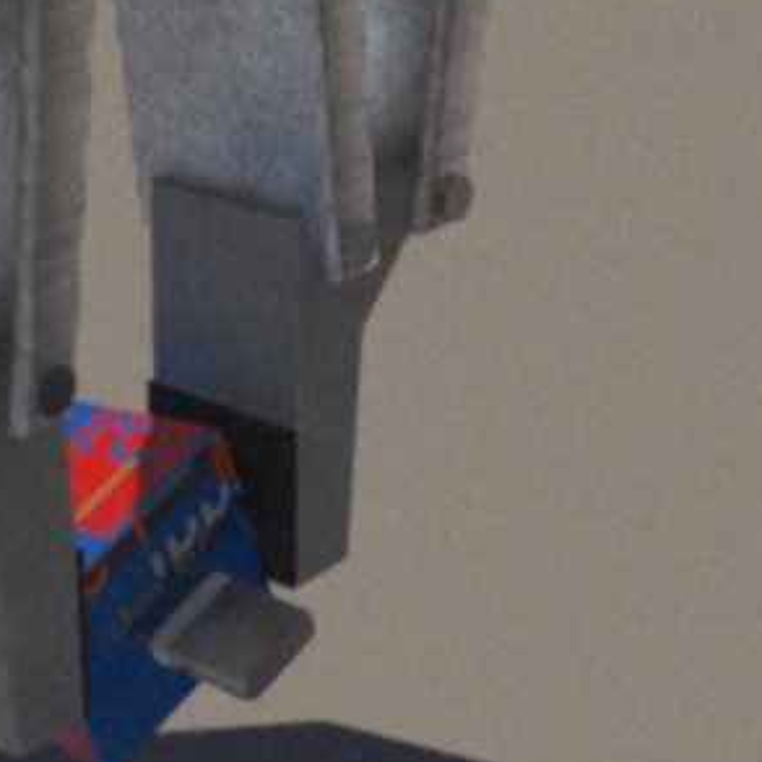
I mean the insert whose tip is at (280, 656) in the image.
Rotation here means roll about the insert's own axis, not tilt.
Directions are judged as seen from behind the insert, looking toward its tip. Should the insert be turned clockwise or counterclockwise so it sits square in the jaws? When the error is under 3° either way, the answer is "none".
counterclockwise
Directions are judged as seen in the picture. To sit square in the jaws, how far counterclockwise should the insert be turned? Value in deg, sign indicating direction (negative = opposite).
-19
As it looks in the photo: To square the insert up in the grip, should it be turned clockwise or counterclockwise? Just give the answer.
clockwise
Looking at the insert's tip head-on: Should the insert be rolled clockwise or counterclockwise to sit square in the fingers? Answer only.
clockwise
